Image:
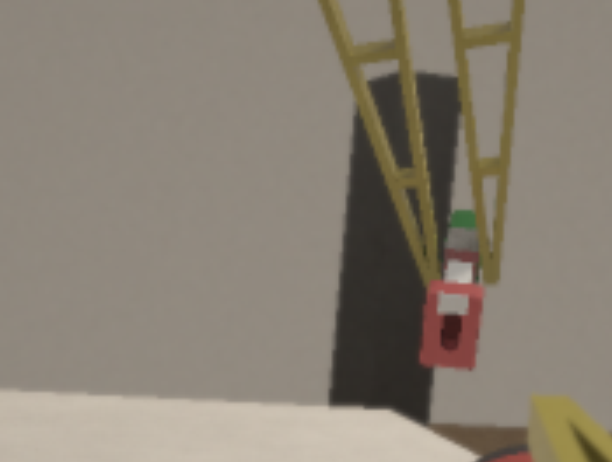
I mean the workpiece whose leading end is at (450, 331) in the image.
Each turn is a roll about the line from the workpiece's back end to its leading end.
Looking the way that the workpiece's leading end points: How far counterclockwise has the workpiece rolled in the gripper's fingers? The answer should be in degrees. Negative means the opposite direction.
13
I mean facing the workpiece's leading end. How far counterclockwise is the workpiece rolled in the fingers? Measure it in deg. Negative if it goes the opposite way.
-13
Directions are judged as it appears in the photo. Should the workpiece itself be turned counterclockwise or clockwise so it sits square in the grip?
counterclockwise
